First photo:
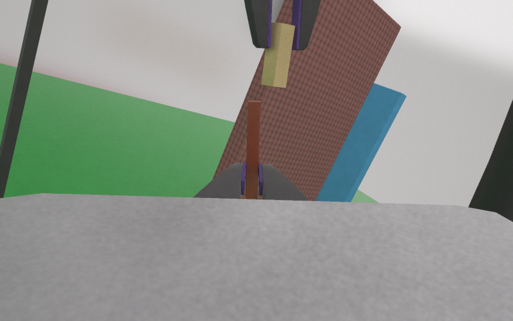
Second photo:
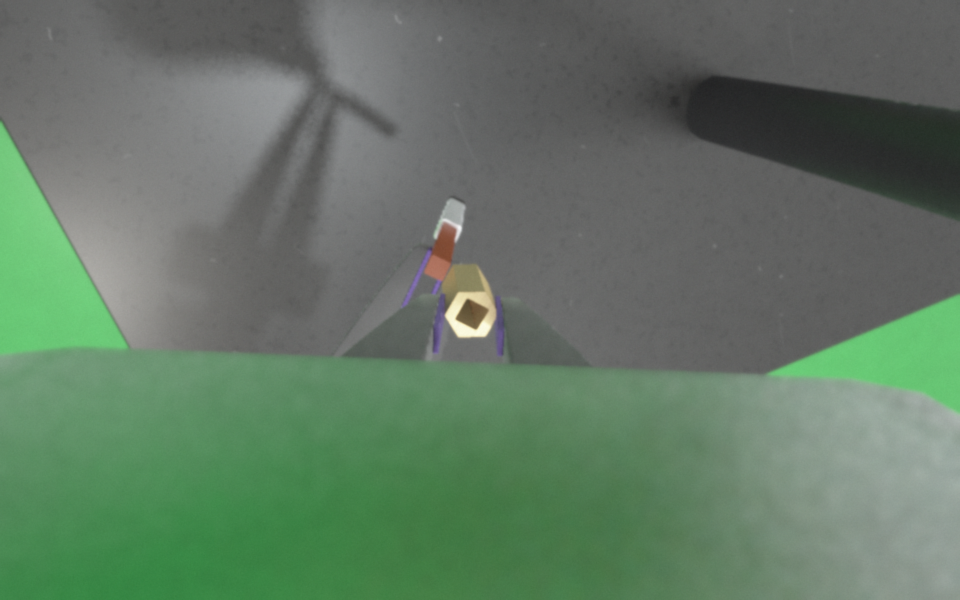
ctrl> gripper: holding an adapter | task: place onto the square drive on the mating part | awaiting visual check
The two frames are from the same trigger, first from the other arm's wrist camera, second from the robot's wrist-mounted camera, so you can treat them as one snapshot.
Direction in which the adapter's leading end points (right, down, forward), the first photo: [-0.13, 0.95, 0.27]
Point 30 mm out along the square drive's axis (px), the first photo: (256,35)
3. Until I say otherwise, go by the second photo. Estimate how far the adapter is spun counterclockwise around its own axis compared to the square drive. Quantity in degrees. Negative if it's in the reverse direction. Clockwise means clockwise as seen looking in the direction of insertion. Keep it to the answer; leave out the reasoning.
-4.1
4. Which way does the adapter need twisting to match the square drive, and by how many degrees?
Counterclockwise, 4.1°
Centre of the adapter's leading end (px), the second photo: (464,283)
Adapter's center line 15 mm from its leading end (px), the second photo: (468,298)
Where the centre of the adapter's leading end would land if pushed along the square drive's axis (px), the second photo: (465,277)
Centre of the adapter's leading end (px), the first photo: (273,86)
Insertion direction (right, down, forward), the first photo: [-0.03, 0.96, 0.27]
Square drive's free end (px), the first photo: (254,101)
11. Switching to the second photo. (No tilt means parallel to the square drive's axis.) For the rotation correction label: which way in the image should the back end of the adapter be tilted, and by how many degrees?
Left, 4.9°
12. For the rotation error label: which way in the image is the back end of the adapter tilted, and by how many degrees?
Right, 4.9°
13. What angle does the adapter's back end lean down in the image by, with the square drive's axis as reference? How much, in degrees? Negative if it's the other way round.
2.5
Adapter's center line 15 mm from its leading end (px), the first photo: (277,54)
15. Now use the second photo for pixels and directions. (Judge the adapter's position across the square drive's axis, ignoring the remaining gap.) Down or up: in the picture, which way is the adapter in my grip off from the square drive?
down
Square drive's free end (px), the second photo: (437,268)
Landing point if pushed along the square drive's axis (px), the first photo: (272,101)
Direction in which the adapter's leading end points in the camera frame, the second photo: [-0.09, -0.31, 0.95]
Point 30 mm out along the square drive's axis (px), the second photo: (430,293)
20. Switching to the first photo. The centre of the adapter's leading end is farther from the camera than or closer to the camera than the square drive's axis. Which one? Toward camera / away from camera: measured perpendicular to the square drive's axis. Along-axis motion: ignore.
Farther
